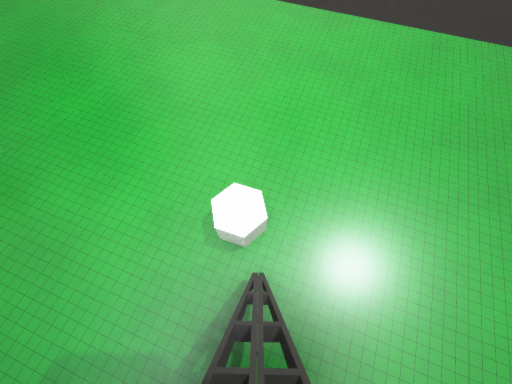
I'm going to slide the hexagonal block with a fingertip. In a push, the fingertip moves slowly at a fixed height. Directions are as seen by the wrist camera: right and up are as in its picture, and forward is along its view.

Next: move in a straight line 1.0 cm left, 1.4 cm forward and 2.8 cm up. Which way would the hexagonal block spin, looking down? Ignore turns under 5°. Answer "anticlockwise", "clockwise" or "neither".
neither
